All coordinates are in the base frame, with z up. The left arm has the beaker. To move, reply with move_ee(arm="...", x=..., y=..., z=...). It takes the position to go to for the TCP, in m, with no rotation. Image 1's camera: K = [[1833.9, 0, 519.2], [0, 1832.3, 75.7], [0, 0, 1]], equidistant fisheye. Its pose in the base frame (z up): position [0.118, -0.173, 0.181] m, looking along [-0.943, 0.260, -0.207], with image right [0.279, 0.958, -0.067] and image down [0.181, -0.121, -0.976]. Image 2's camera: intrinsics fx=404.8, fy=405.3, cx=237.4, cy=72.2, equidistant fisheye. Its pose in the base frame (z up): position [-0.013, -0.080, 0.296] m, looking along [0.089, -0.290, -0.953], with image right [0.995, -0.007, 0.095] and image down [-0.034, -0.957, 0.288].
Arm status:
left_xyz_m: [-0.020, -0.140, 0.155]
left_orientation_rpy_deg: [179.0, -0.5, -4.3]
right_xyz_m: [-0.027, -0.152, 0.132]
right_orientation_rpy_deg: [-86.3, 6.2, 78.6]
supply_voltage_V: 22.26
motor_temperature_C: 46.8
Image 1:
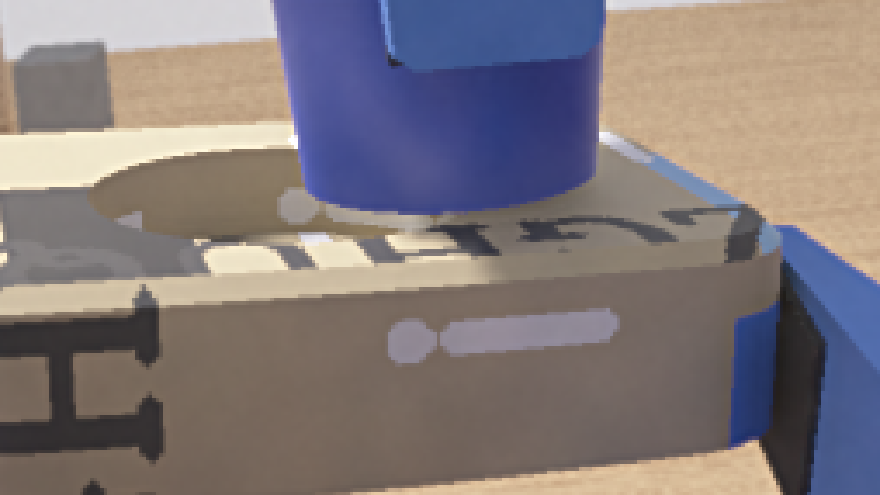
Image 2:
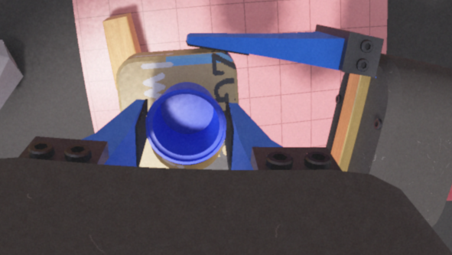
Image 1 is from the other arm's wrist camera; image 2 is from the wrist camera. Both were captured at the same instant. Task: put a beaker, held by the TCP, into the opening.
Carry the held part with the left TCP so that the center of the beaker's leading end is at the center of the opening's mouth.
move_ee(arm="left", x=-0.021, y=-0.153, z=0.155)
